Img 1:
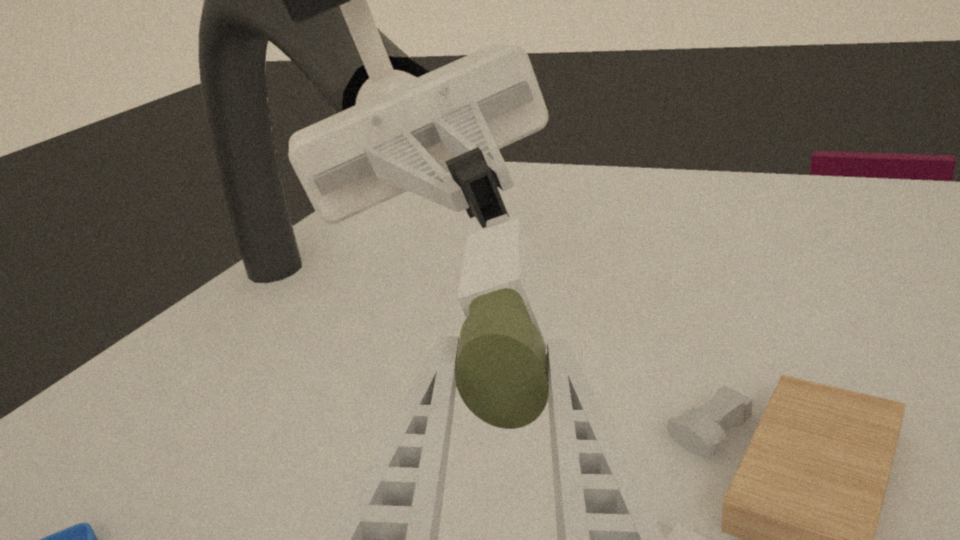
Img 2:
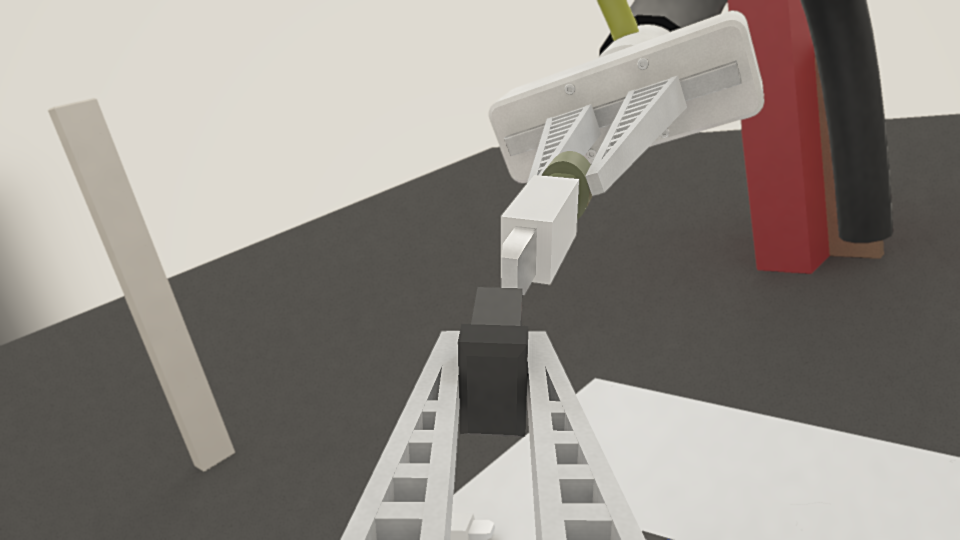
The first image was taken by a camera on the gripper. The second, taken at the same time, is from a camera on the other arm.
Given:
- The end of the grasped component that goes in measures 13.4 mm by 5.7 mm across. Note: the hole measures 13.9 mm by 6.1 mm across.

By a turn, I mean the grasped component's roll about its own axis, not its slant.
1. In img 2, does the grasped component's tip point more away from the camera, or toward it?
toward
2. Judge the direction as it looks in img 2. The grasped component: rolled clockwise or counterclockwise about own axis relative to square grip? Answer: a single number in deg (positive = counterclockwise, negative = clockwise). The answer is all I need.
-22
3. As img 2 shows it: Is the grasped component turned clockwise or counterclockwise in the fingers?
clockwise
